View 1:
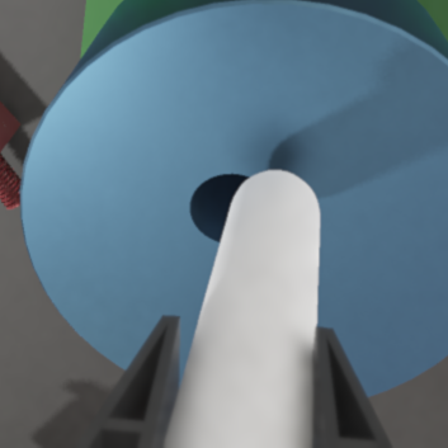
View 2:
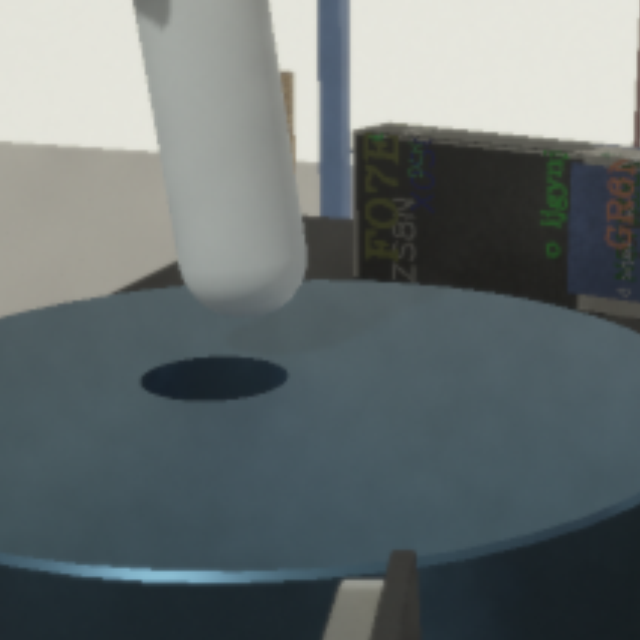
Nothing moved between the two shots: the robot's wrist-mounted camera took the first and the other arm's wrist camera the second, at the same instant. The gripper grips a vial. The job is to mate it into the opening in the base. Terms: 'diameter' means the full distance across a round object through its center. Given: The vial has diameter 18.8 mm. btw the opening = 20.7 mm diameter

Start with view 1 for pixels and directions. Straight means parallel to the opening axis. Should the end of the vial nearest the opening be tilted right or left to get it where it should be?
left

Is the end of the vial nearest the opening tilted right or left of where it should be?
right

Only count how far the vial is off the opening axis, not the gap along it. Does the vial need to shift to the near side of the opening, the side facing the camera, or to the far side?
far

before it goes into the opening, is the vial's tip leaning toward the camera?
no

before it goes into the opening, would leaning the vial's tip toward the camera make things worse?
no

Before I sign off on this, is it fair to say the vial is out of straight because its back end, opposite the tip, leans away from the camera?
No

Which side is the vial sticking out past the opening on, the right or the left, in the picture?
right

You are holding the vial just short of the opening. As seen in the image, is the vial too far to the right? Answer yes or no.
Yes

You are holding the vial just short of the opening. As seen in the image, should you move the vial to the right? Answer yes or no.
No
